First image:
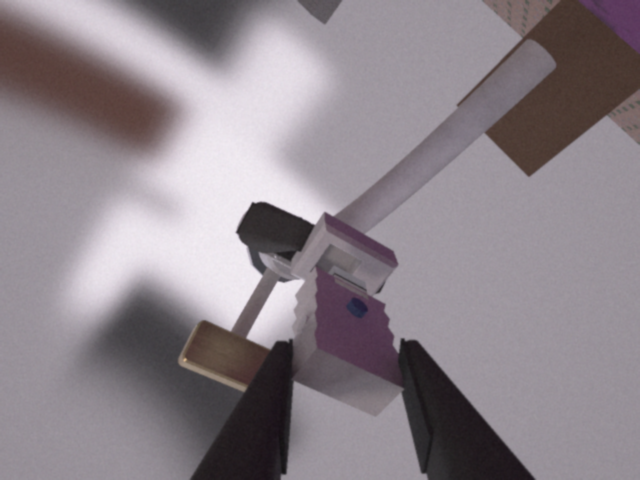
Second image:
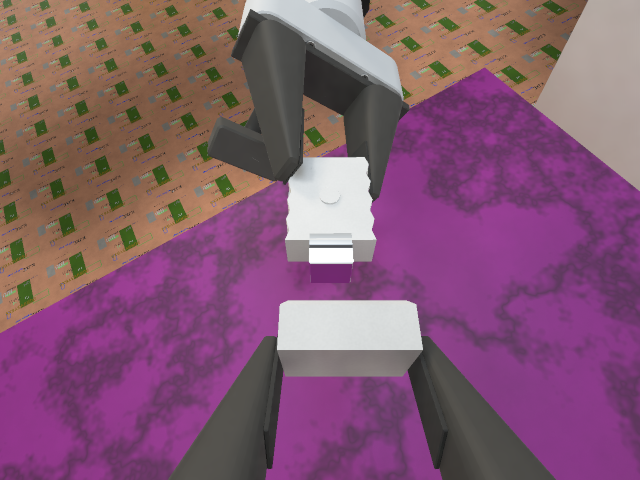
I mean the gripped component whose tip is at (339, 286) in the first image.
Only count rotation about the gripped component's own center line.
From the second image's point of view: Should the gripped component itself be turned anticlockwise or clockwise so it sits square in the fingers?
clockwise
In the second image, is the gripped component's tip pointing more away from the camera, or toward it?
toward
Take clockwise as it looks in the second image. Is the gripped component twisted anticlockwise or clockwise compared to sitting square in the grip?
anticlockwise
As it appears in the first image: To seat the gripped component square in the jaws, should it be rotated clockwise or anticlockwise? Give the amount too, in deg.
32.0 degrees anticlockwise
